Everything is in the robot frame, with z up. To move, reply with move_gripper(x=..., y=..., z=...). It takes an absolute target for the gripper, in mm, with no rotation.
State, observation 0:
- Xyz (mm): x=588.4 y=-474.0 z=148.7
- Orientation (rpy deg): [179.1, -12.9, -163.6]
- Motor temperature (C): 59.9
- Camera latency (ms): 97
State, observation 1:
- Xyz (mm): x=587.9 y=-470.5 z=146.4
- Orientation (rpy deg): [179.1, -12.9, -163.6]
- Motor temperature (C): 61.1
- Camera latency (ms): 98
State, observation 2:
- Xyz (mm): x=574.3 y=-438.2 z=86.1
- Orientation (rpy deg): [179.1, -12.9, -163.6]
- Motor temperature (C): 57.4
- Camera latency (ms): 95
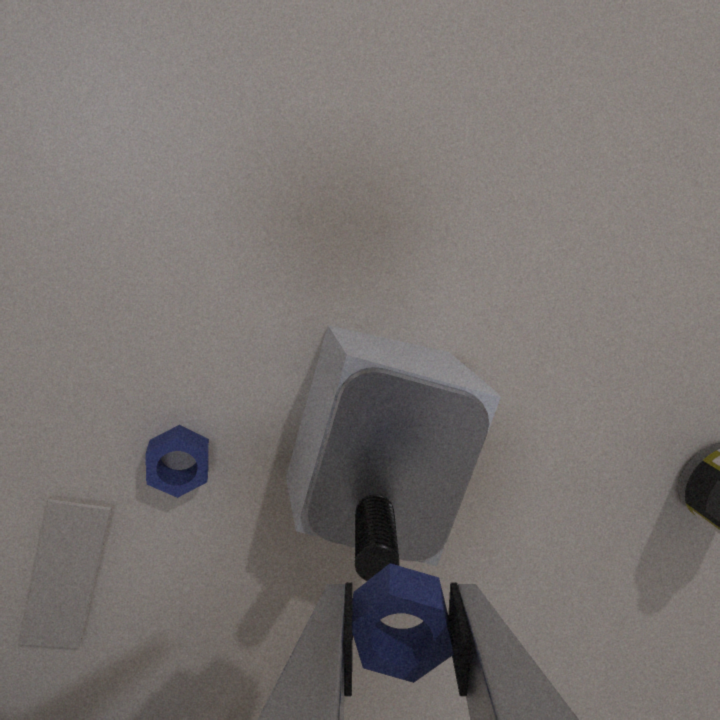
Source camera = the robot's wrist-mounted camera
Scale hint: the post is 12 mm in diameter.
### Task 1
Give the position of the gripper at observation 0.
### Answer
x=588.4 y=-474.0 z=148.7
